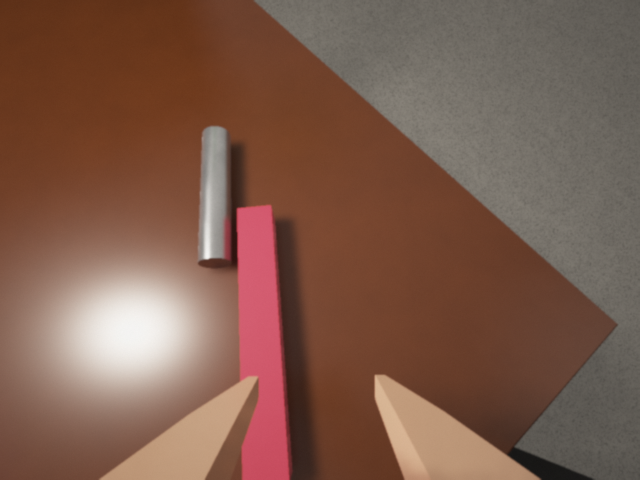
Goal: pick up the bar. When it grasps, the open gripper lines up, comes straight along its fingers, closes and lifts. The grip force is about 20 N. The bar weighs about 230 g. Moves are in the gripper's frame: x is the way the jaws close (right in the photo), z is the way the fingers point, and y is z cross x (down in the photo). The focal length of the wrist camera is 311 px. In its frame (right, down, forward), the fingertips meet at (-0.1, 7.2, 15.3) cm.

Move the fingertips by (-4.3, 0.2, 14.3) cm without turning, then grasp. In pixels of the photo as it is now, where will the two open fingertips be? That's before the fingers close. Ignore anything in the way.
(241, 324) and (301, 323)

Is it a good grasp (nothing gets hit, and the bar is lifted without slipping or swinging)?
Yes

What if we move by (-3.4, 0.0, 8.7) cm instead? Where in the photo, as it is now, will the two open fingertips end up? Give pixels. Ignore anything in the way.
(235, 338) and (309, 338)

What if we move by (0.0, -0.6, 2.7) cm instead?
(267, 356) and (366, 356)

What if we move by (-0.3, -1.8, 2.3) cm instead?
(260, 336) and (360, 335)

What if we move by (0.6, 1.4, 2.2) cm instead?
(276, 395) and (378, 394)

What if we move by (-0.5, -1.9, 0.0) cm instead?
(247, 349) and (363, 348)

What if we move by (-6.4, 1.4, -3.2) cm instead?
(76, 461) and (225, 459)

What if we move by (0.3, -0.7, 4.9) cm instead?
(278, 344) and (366, 343)

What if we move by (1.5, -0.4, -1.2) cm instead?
(286, 391) and (412, 389)
